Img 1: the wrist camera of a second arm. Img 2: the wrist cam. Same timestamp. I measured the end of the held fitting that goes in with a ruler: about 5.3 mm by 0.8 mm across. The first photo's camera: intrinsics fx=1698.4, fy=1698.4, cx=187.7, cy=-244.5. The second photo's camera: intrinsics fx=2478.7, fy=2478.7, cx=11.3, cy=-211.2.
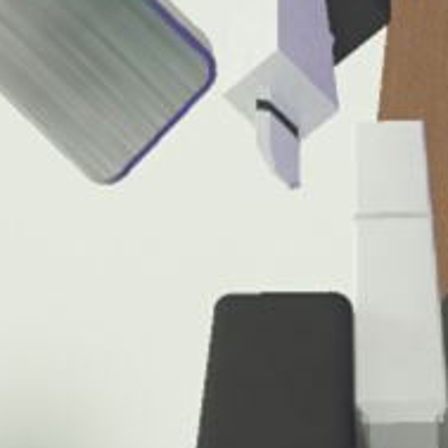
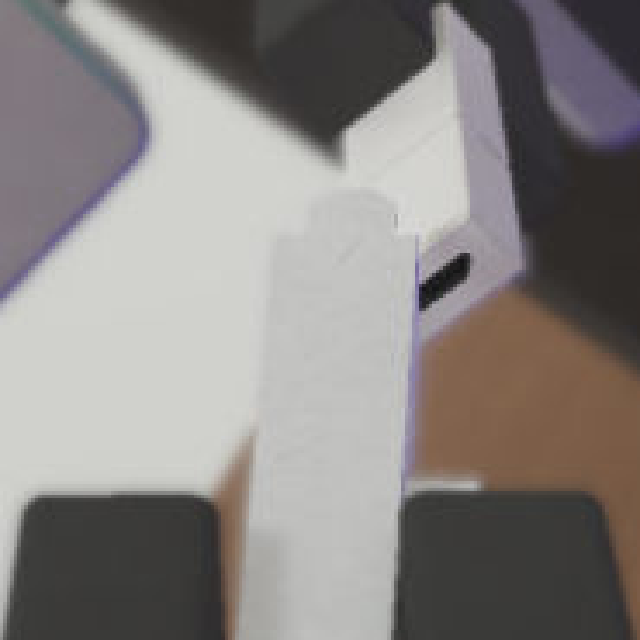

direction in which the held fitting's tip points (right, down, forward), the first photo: [-0.05, 0.28, -0.96]
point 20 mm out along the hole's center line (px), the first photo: x=384, y=65
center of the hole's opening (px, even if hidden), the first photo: x=390, y=177
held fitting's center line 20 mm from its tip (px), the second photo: x=341, y=350
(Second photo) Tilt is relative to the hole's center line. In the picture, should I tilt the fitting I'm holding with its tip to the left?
Yes
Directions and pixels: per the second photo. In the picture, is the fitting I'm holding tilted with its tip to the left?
No
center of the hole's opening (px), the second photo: x=435, y=287
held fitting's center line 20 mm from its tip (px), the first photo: x=280, y=65
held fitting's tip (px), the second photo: x=354, y=191
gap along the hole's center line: 2 mm
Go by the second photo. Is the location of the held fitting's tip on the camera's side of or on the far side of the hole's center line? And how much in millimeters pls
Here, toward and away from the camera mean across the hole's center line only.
7 mm to the camera's side
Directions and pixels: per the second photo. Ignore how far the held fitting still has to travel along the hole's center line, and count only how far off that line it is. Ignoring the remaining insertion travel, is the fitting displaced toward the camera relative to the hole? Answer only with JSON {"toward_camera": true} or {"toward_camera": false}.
{"toward_camera": true}
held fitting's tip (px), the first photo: x=281, y=180
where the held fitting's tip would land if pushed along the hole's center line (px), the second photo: x=353, y=180
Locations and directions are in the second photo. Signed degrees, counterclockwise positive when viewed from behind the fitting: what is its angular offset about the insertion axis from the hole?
-39
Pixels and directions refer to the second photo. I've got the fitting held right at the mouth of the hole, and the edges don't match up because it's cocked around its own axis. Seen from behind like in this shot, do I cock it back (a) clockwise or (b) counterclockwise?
b
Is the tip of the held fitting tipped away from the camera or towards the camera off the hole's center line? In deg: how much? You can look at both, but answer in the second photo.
1° away
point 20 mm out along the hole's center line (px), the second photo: x=451, y=462
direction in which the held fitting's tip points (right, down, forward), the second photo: [0.16, -0.27, 0.95]
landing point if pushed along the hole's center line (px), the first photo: x=280, y=189
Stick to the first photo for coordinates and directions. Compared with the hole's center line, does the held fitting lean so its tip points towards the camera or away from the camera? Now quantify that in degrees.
1° away
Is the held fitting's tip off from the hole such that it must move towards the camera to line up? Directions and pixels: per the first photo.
yes
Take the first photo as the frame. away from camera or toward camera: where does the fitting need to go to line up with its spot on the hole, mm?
toward camera, 1 mm
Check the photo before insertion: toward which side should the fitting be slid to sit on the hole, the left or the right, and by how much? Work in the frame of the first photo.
The right, 9 mm
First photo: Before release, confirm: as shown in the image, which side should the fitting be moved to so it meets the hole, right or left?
Right
